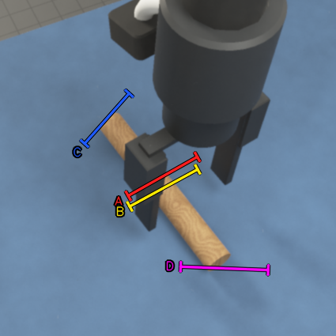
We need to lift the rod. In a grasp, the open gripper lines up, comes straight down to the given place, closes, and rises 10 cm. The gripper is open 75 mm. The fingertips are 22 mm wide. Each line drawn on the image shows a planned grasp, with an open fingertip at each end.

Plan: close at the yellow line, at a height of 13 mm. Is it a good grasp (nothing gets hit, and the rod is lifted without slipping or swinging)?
Yes
